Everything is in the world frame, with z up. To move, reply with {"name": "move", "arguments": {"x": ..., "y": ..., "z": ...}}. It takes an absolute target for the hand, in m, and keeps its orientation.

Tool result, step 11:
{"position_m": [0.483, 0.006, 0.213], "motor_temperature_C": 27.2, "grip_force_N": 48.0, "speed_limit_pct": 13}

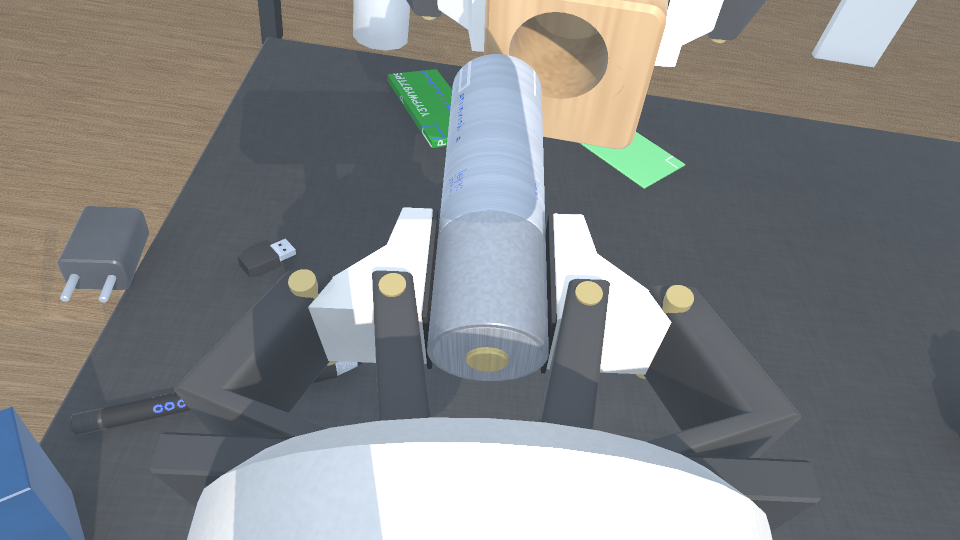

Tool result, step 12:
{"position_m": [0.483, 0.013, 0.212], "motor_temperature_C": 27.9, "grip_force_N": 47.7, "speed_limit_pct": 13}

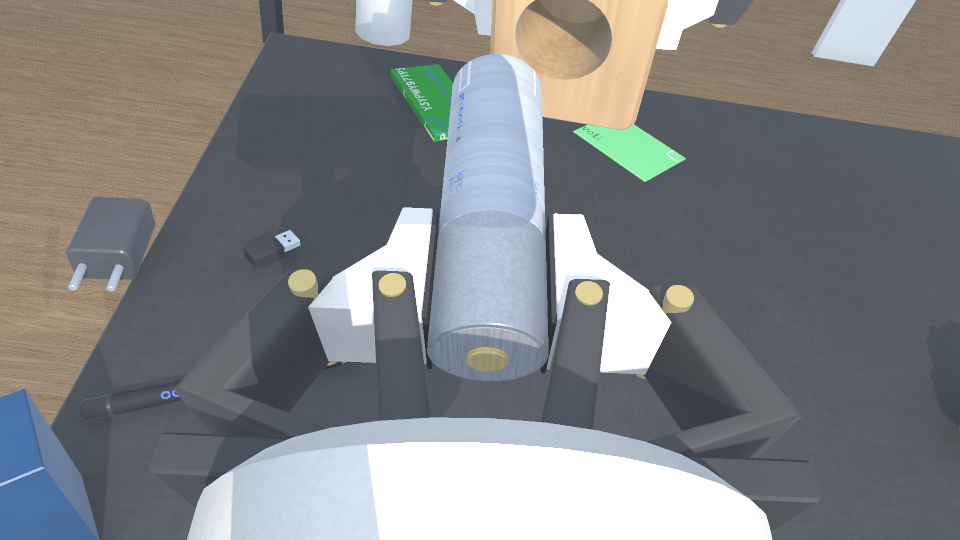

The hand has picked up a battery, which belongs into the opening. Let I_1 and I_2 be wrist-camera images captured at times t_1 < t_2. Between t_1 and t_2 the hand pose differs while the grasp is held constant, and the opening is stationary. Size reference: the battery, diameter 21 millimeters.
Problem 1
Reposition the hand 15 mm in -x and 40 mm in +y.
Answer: {"name": "move", "arguments": {"x": 0.468, "y": 0.053, "z": 0.212}}

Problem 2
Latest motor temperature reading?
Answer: 27.9 C
